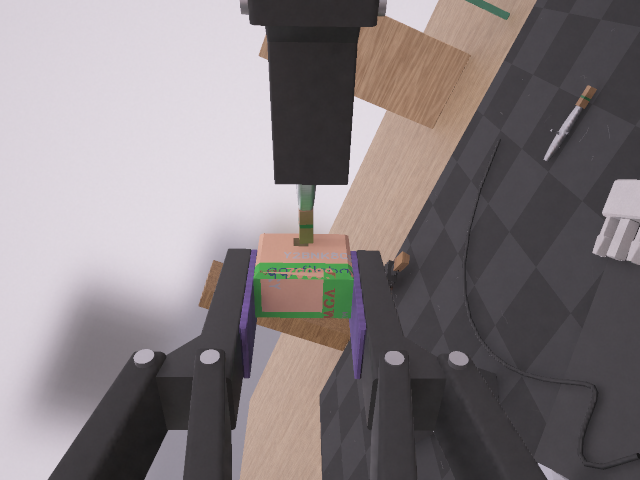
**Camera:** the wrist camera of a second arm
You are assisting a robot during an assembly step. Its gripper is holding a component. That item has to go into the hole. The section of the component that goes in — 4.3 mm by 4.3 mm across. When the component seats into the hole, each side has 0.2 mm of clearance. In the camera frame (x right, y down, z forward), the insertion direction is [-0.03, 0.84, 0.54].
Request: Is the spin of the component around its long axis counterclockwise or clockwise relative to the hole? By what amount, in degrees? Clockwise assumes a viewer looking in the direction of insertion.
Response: Hard to tell from this view: probably between 10° clockwise and 22° counterclockwise. I'd look again from closer, or from another side.
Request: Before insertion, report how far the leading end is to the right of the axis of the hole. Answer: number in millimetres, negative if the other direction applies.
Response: 1.6
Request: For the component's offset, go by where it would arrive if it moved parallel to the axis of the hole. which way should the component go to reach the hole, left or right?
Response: left
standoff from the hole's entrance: 1.1 mm
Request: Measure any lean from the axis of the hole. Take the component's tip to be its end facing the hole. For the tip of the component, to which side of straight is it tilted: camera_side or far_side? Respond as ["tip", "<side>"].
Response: ["tip", "far_side"]
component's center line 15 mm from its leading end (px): (306, 200)
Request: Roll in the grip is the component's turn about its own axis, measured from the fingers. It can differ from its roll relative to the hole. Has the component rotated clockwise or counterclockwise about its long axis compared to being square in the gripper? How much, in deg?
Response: Hard to tell from this view: somewhere between 6° clockwise and 27° counterclockwise. I'd look again from closer, or from another side.
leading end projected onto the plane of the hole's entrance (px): (305, 242)
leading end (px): (306, 239)
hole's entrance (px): (301, 242)
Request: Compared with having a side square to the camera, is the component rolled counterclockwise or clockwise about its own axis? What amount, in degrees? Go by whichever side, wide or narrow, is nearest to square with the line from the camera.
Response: Hard to tell from this view: somewhere between 5° clockwise and 27° counterclockwise. A closer look or another angle would help.
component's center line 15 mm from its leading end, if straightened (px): (306, 196)
